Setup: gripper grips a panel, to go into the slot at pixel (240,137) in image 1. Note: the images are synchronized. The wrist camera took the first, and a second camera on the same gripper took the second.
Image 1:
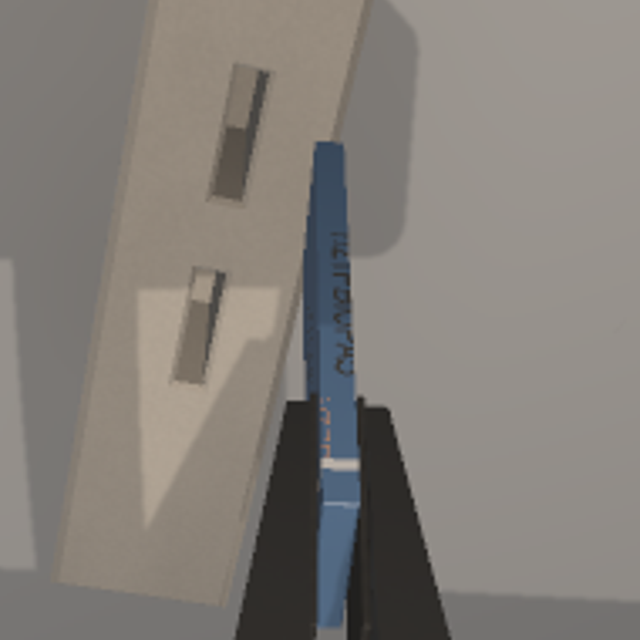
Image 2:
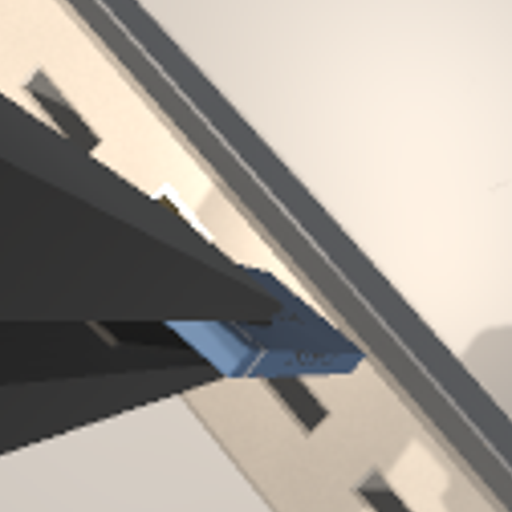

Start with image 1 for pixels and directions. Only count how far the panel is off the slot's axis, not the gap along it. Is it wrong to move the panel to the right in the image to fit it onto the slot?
Yes
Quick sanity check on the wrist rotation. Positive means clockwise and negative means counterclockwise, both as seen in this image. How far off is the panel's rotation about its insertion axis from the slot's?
-7°
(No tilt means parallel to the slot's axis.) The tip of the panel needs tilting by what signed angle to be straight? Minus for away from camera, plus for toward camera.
-9°
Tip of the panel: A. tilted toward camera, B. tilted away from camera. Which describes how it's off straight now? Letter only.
A
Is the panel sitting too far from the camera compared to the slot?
Yes
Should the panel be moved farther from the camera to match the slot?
No
